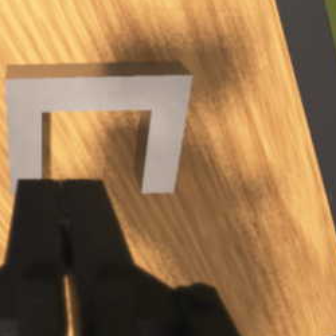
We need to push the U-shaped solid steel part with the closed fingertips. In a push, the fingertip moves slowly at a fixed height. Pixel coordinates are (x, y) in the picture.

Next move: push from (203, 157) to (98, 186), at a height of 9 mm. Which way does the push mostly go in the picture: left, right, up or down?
left

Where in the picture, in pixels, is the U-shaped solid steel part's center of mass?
(92, 117)

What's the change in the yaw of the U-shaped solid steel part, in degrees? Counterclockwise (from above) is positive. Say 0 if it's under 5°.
-35
